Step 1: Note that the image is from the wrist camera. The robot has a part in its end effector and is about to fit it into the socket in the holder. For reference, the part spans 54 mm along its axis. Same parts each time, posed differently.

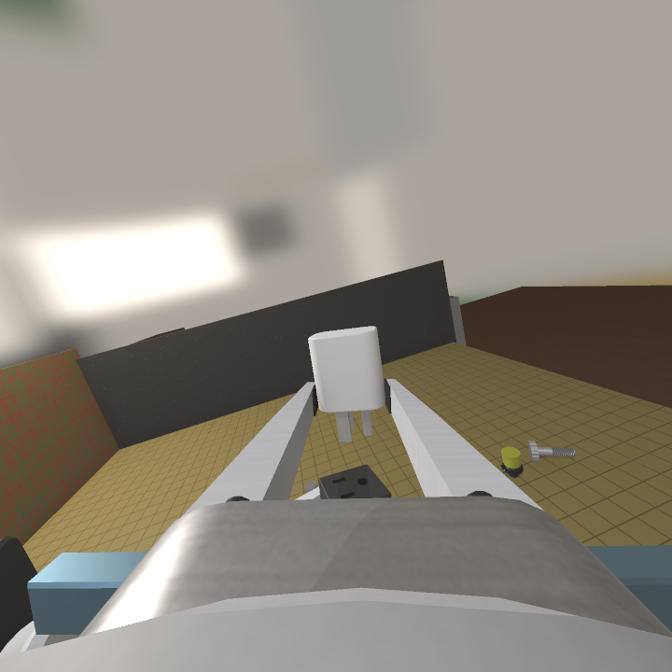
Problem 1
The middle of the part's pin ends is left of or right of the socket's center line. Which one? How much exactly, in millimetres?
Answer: right, 4.6 mm
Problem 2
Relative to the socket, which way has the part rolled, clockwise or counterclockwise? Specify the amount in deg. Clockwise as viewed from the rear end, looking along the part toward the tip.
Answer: clockwise, 30°
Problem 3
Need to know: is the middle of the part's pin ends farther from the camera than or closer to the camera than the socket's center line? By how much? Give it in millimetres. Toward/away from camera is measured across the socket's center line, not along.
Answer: farther, 2.2 mm
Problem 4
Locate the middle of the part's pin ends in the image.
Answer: (357, 434)
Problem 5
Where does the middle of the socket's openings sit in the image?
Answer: (352, 484)

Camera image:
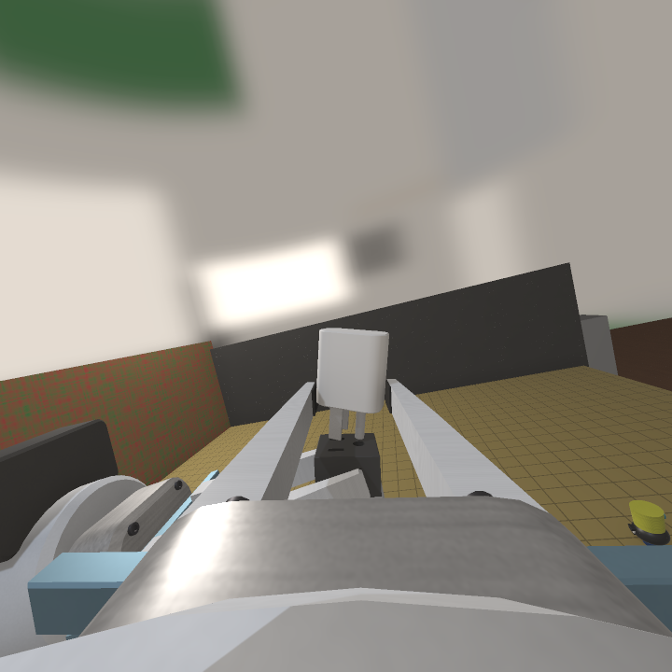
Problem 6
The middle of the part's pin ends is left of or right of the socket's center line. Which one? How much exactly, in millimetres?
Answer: right, 0.8 mm
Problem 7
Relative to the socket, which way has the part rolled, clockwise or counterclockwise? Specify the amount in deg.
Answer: clockwise, 15°
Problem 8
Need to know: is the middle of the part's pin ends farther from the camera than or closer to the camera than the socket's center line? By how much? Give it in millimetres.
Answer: farther, 4.8 mm
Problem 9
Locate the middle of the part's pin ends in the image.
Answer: (348, 435)
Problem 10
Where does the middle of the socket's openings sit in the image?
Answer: (346, 443)

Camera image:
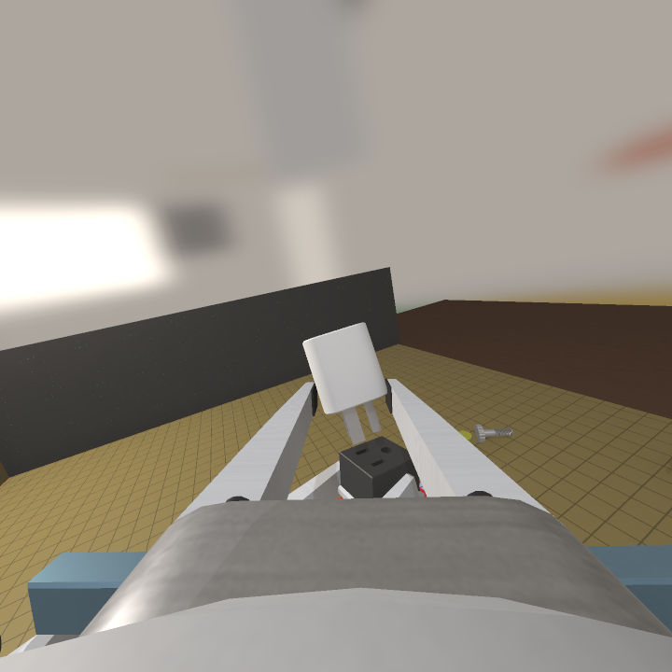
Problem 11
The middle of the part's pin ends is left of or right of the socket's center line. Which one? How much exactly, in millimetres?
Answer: left, 5.2 mm
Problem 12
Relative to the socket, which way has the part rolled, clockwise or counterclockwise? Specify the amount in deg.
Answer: clockwise, 23°
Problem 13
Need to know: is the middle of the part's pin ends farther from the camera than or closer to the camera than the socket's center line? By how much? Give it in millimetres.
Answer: closer, 1.4 mm
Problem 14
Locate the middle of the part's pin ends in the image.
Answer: (366, 435)
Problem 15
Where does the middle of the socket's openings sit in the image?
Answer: (377, 453)

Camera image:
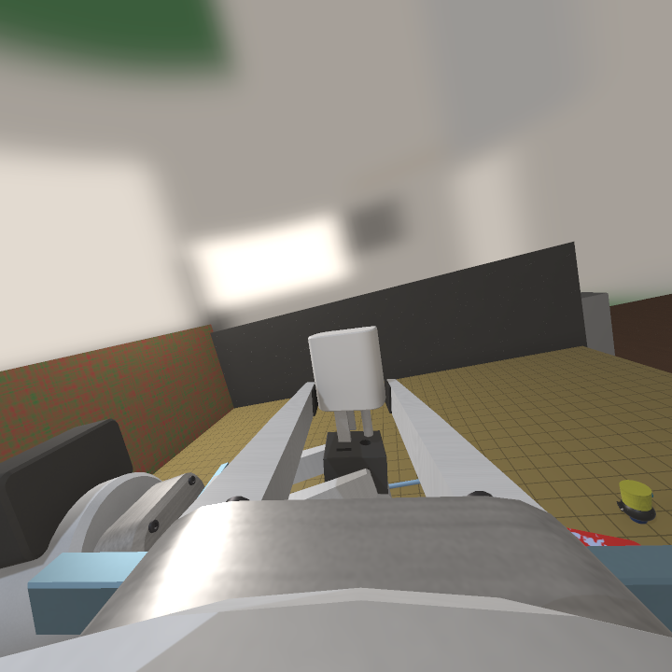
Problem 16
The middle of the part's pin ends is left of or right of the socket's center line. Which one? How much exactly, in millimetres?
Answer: right, 2.0 mm
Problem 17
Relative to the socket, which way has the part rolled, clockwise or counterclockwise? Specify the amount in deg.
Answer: clockwise, 13°
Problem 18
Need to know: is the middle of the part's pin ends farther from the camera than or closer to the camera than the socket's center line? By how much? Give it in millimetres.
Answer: farther, 0.5 mm
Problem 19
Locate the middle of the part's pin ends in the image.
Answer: (357, 435)
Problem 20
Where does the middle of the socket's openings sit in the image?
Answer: (354, 442)

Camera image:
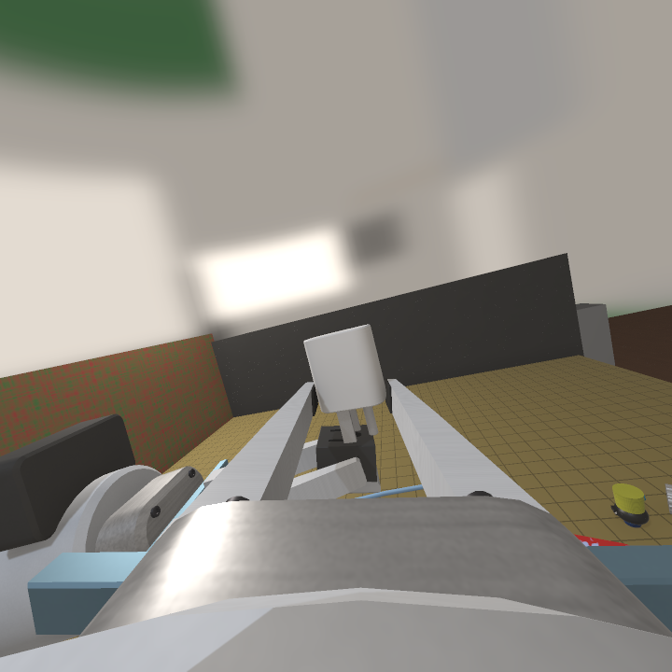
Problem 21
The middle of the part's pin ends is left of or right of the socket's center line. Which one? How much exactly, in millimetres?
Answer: right, 9.0 mm
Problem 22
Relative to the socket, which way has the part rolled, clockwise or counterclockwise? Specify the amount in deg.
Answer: clockwise, 12°
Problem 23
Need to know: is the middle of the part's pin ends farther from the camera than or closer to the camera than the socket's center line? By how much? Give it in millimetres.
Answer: closer, 9.0 mm
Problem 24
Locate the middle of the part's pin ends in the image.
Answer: (362, 435)
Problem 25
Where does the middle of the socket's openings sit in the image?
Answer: (345, 434)

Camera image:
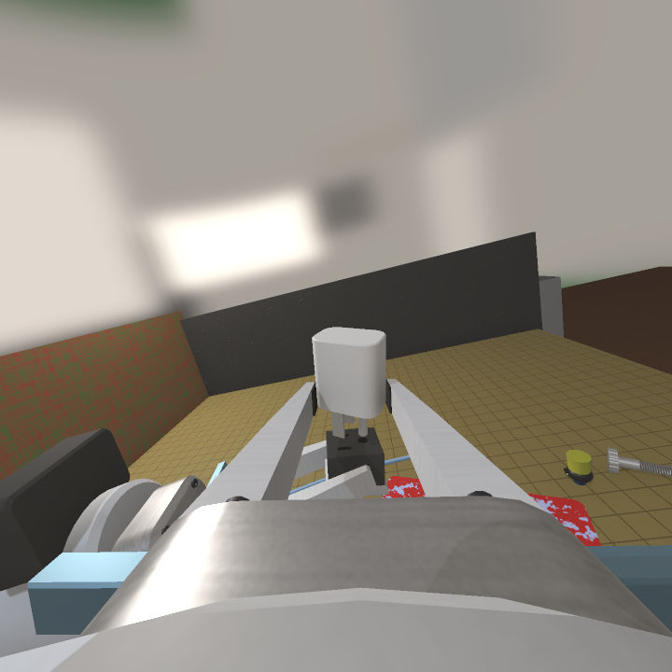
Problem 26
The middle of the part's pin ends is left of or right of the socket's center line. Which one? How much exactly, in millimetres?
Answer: right, 0.3 mm
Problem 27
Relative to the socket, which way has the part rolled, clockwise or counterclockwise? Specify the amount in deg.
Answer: clockwise, 29°
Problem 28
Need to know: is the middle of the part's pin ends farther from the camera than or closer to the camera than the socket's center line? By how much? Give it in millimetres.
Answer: closer, 6.0 mm
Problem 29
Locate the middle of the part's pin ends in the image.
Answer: (352, 431)
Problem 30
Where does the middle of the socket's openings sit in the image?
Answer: (352, 441)

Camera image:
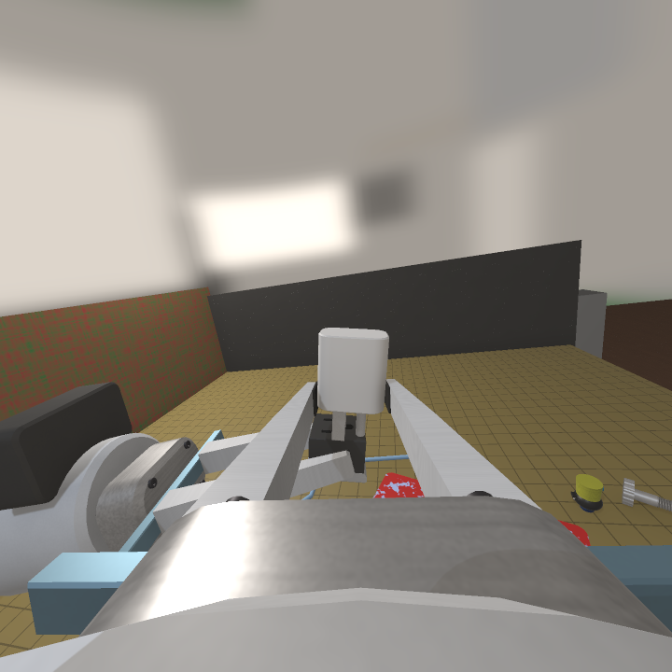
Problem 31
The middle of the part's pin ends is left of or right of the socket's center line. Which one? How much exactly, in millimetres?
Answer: right, 5.9 mm
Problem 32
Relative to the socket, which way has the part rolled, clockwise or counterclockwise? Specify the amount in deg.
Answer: clockwise, 3°
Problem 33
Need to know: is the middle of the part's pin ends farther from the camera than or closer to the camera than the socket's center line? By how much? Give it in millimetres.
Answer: closer, 10.3 mm
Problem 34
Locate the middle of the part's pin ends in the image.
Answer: (348, 433)
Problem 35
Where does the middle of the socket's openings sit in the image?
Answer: (338, 426)

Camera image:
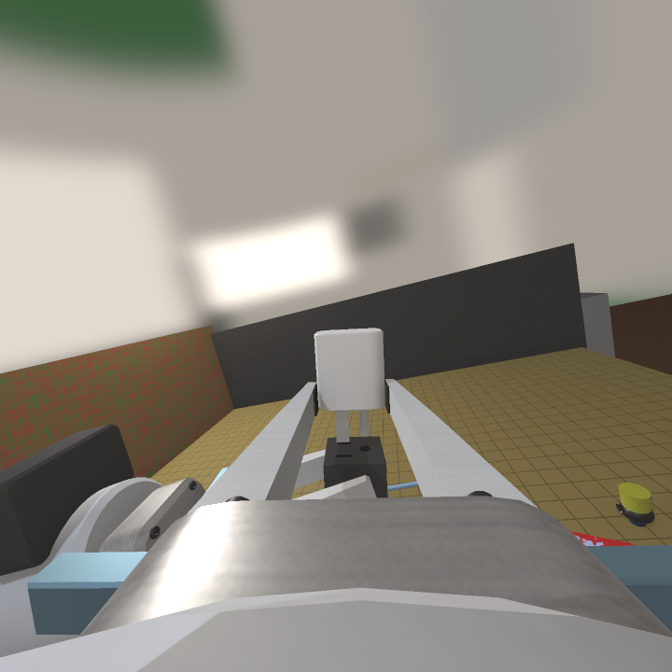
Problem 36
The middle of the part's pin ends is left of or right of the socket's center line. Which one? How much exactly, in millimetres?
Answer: 0.0 mm
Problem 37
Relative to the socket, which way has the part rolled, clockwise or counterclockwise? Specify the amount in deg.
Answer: 0°
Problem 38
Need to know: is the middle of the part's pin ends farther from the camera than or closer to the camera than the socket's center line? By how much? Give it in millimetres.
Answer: 0.0 mm
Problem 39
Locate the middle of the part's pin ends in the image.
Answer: (353, 435)
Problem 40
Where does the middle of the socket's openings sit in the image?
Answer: (353, 448)
